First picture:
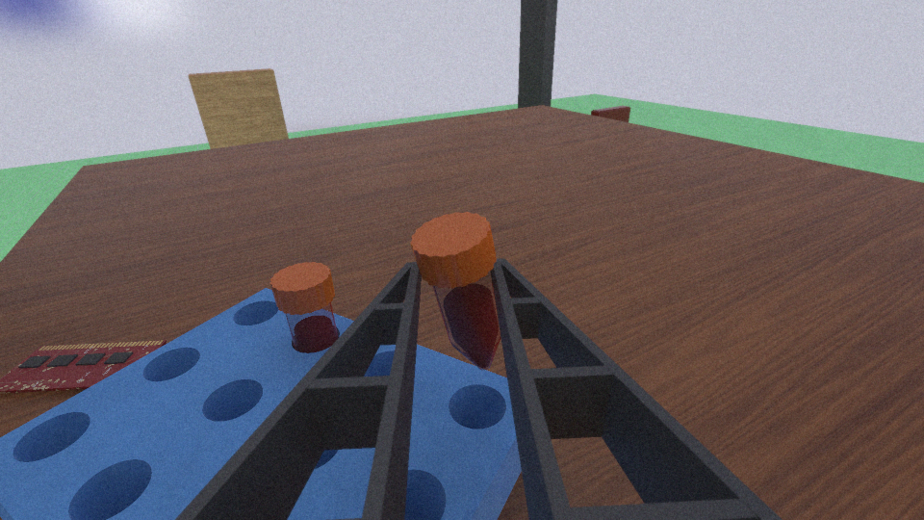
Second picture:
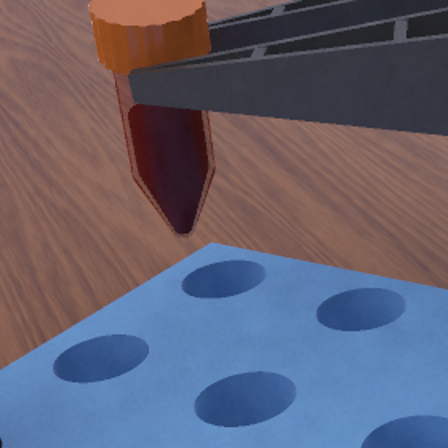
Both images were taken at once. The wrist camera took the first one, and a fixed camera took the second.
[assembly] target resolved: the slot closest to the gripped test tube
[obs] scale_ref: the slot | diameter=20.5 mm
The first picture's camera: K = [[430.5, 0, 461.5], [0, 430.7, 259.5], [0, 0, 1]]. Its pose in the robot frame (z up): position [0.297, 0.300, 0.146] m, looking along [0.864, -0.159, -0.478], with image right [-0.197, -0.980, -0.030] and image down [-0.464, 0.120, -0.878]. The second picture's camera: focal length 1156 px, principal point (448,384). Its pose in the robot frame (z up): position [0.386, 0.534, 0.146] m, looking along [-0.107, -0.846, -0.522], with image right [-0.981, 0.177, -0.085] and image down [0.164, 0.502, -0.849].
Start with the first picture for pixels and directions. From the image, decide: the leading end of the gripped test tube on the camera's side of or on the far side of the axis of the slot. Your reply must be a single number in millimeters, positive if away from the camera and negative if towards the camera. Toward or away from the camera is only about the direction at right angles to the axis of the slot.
8.1
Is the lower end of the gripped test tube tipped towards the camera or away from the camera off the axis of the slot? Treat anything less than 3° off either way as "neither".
Away
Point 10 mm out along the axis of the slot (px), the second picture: (215,240)
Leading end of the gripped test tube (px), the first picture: (484,365)
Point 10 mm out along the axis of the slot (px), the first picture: (476,384)
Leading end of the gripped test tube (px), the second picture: (184,232)
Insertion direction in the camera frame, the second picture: [0.09, 0.85, 0.52]
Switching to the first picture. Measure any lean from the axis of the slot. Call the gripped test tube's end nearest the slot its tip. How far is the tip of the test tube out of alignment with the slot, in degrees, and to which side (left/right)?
9.8 degrees, right
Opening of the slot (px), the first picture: (477,405)
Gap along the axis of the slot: 11.4 mm
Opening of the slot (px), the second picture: (223,278)
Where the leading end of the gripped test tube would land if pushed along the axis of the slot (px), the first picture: (484,388)
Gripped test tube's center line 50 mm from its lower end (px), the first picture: (454,251)
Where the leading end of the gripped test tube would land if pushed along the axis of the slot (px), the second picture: (193,275)
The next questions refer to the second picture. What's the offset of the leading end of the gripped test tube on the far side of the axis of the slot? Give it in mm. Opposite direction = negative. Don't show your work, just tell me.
5.1
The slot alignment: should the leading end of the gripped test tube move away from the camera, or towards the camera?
Towards
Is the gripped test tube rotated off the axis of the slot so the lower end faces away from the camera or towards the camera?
Away
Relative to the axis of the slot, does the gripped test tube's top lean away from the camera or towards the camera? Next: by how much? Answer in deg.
Towards, 11.4°
